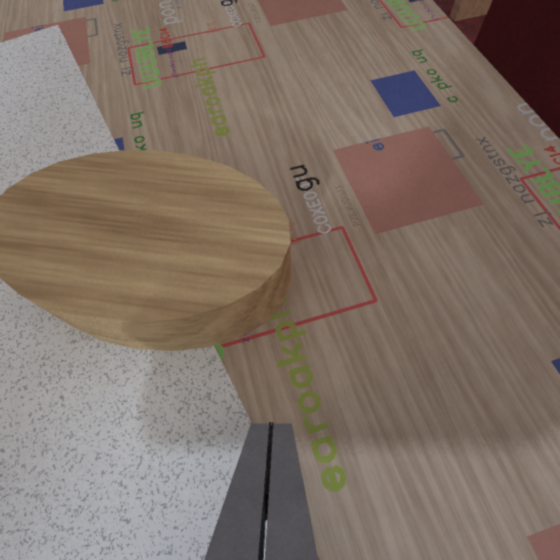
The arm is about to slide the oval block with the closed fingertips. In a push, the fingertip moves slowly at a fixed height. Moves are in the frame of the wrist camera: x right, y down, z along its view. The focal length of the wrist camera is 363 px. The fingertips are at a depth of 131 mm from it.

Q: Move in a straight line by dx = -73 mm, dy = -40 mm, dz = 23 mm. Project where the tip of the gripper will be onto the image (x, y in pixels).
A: (101, 315)

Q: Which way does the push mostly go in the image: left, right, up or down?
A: left

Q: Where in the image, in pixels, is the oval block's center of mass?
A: (149, 249)

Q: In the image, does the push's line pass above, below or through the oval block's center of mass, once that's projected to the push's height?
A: Below it

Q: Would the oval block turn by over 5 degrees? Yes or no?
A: Yes

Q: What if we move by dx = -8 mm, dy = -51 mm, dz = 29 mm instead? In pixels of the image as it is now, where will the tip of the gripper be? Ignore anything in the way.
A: (254, 290)
